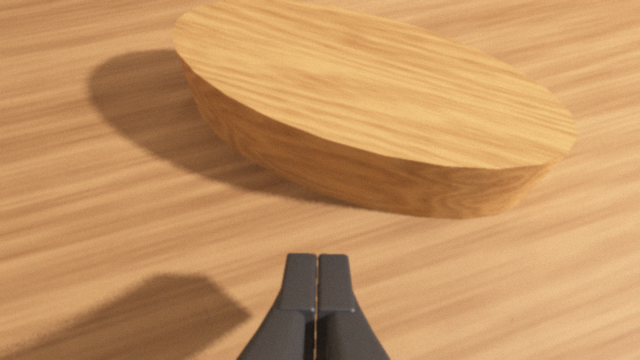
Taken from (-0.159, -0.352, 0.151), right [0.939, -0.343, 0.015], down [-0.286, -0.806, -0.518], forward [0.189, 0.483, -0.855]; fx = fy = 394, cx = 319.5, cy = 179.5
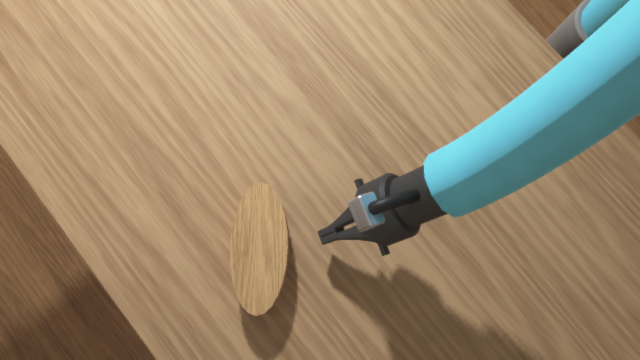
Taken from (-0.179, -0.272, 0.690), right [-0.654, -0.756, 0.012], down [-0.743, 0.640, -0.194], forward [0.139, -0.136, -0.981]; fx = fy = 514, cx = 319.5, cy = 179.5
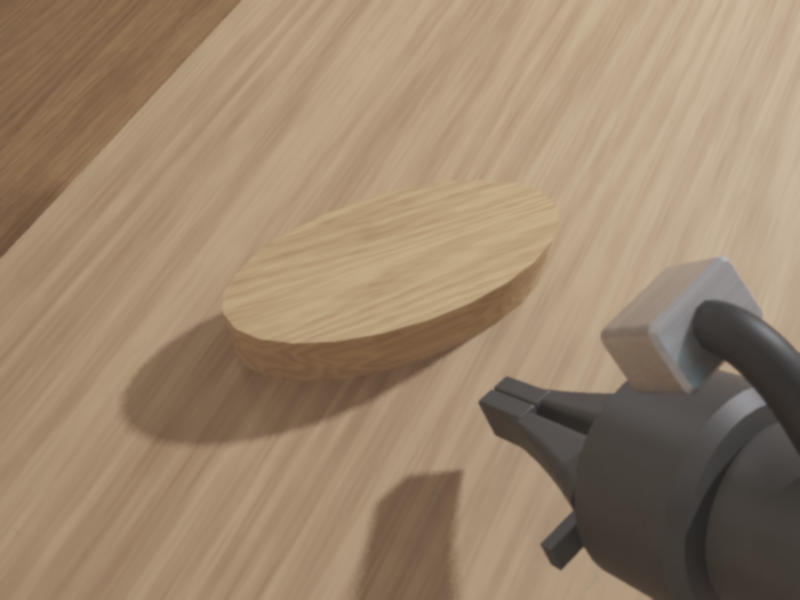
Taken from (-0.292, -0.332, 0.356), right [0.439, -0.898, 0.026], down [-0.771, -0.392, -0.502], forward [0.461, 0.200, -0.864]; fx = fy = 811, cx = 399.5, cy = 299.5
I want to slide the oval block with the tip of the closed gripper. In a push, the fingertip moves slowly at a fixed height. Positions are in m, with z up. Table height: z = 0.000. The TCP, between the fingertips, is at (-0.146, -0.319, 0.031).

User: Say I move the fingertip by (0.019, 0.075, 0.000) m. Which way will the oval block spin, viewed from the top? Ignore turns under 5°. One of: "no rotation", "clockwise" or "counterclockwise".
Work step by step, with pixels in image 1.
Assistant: The push goes from (316, 282) to (299, 95).
In image 1, it goes mostly up.
The center of mass is at (354, 105). Projected to the push's height, it's at (356, 87).
The push's line passes left of the center of mass.
Pushing up, left of the center of mass, turns it clockwise.
Answer: clockwise

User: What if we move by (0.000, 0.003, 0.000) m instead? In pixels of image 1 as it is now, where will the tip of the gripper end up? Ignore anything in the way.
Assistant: (314, 272)
